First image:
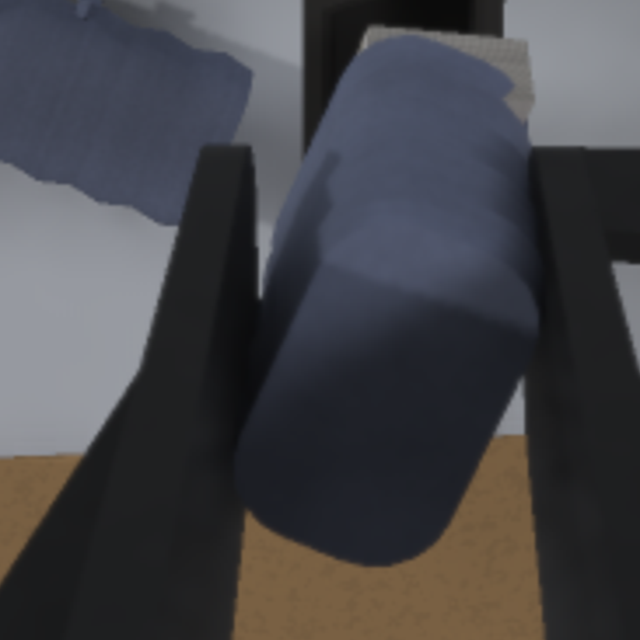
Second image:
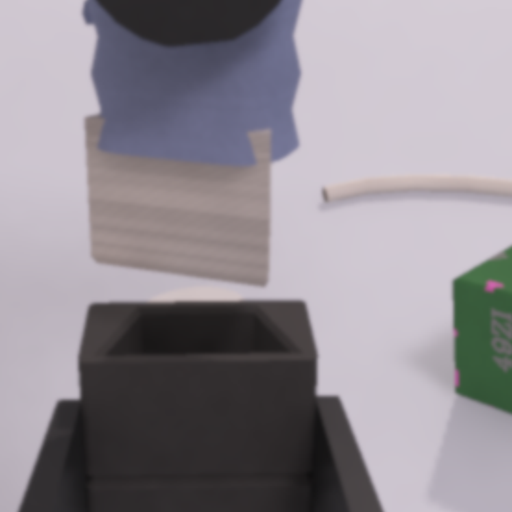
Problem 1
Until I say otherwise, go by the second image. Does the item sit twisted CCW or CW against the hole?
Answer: It sits twisted 23° CW.
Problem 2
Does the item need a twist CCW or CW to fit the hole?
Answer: It needs a 23° twist CCW.
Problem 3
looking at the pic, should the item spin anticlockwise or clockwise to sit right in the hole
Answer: anticlockwise
